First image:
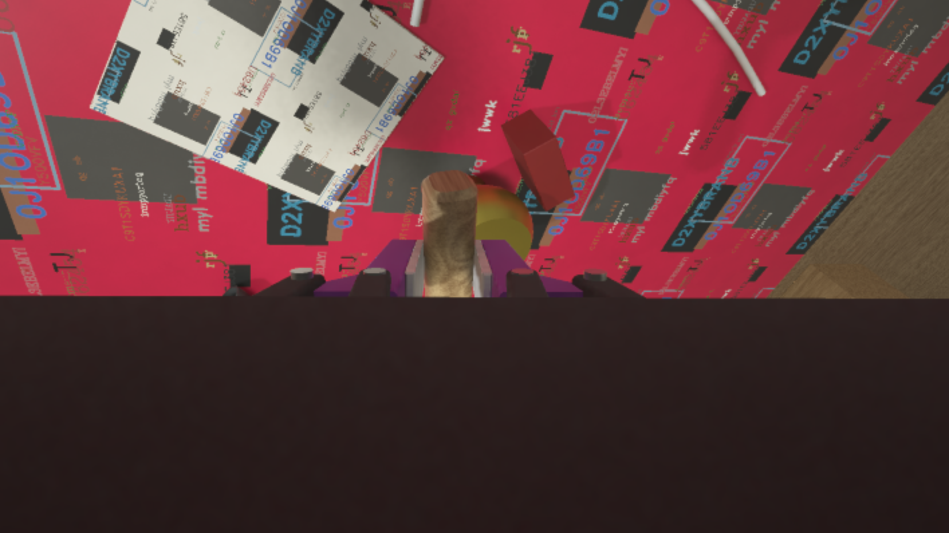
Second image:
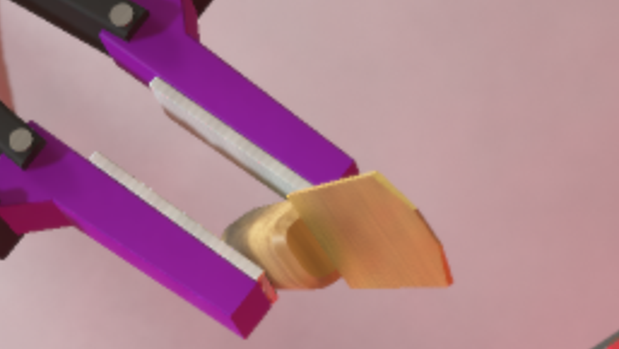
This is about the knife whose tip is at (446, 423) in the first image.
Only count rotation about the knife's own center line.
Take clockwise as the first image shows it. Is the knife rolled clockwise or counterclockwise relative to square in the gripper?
counterclockwise
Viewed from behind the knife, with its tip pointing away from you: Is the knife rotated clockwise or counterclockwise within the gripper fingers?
counterclockwise
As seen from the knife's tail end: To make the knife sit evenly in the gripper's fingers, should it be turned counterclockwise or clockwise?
clockwise
